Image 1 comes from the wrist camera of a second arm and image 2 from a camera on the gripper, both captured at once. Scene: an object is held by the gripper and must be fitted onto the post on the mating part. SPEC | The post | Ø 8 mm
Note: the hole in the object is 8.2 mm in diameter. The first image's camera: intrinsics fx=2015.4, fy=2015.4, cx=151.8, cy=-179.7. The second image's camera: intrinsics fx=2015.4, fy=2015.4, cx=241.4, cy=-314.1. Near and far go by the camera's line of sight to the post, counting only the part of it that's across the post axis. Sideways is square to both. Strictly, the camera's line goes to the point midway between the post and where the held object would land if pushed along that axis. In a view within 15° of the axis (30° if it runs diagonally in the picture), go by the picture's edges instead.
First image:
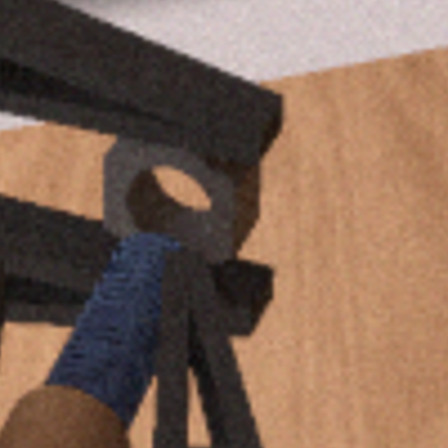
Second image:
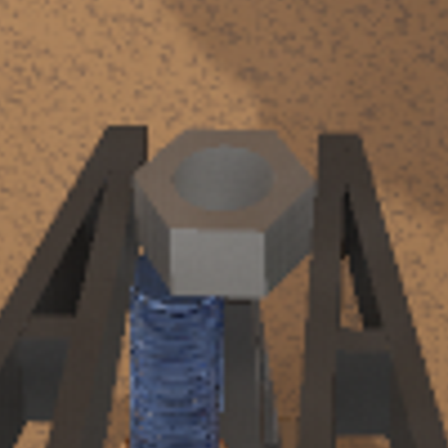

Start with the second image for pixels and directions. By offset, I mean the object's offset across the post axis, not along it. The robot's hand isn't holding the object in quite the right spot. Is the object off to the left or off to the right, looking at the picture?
It's off to the right.
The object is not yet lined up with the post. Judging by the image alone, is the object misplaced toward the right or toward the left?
Toward the right
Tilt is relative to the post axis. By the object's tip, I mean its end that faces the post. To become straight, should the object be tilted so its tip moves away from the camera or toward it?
It should be tilted so its tip moves away from the camera.
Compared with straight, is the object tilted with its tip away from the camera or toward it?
It's tilted with its tip toward the camera.
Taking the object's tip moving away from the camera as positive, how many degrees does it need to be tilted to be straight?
4°
